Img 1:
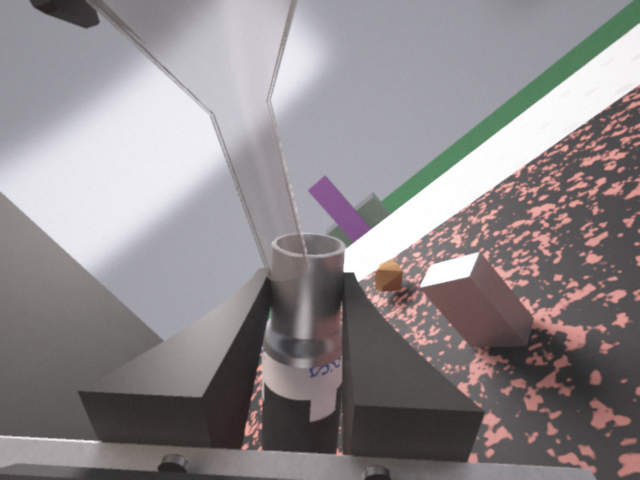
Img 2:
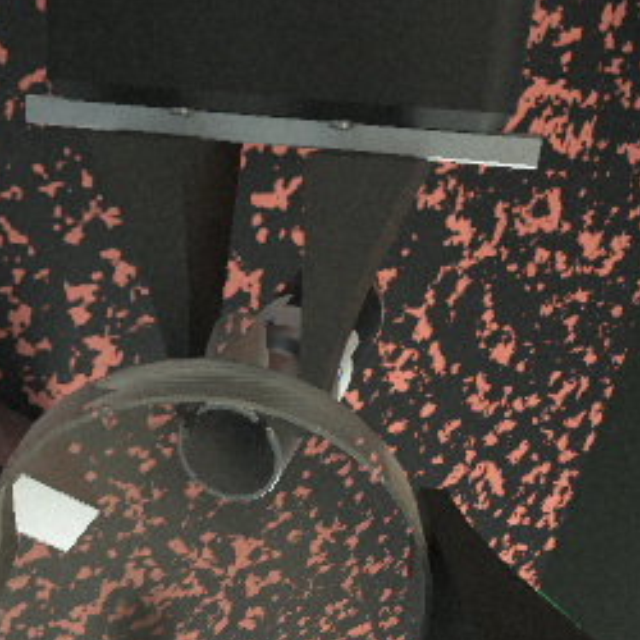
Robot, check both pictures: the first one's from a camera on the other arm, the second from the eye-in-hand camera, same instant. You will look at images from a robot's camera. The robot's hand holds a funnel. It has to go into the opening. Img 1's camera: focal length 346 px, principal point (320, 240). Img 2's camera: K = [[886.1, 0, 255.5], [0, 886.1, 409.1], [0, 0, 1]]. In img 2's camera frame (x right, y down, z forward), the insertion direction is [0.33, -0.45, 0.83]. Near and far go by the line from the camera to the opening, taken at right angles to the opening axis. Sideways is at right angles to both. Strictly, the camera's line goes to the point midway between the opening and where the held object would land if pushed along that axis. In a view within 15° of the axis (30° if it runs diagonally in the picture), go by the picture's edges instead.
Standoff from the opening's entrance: 2 mm
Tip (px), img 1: (288, 270)
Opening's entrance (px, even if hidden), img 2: (227, 453)
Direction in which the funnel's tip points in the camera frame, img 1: [0.24, 0.92, 0.31]
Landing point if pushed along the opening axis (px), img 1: (288, 278)
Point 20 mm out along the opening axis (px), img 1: (311, 185)

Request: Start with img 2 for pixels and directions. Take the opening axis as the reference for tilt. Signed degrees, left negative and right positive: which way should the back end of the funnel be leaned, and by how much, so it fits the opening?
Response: -13°
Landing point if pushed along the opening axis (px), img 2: (243, 332)
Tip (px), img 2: (239, 336)
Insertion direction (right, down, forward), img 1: [-0.05, 0.95, 0.31]
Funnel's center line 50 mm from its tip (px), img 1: (227, 62)
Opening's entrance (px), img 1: (309, 243)
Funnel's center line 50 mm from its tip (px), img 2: (220, 459)

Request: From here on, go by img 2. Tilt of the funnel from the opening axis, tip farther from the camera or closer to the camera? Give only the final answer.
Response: Farther

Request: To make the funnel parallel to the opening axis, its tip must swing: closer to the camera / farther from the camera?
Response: Closer
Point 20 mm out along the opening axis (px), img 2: (193, 500)

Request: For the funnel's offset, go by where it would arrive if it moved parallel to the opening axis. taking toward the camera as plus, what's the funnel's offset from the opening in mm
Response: +27 mm

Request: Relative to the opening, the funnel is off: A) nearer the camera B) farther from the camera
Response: A

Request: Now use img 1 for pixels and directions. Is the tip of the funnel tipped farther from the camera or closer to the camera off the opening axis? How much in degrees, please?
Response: 0°

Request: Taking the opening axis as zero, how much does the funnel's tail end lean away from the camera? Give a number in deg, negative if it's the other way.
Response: 0
